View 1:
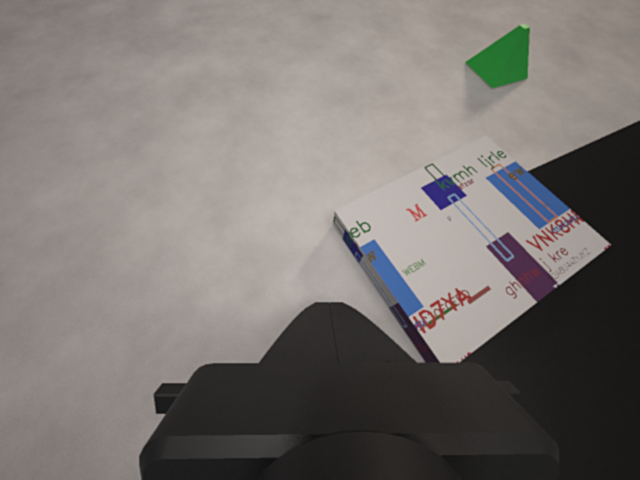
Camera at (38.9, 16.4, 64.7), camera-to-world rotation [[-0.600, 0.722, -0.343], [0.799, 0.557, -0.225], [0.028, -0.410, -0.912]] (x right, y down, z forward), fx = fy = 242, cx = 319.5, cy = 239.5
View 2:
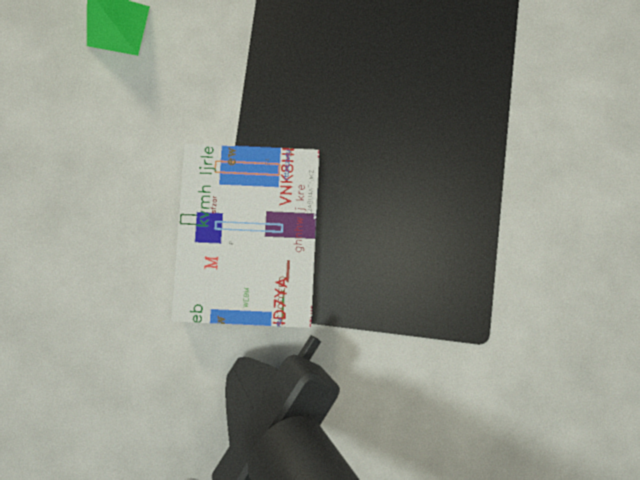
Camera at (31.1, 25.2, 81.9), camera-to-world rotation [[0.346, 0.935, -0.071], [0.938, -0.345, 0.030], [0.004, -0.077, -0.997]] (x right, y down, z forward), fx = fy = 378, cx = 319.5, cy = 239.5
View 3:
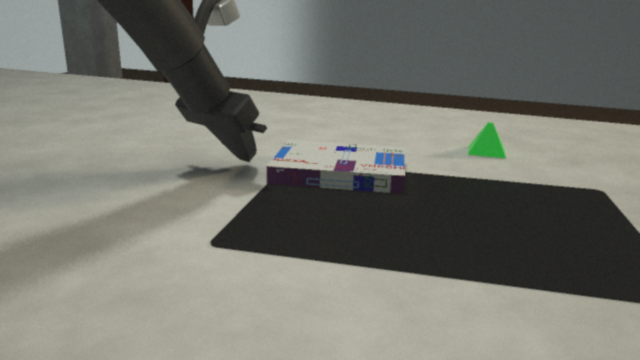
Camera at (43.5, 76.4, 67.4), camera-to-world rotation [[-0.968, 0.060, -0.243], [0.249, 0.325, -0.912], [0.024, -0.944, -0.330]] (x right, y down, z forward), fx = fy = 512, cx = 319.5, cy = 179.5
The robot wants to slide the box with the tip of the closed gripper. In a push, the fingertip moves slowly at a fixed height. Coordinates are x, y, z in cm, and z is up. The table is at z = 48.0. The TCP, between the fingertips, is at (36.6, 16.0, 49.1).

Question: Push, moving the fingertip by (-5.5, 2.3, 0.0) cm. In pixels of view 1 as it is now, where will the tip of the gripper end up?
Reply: (403, 267)

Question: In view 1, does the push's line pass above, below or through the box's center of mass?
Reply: Through it

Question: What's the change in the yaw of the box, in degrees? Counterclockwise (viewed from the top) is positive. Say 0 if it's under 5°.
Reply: 0

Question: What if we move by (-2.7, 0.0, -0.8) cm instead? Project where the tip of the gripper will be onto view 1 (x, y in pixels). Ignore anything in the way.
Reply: (351, 281)

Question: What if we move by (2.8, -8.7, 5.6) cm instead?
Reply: (146, 228)

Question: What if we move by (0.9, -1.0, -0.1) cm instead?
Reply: (308, 314)

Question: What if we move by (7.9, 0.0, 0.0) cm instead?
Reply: (238, 439)

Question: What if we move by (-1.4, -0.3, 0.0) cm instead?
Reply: (338, 291)
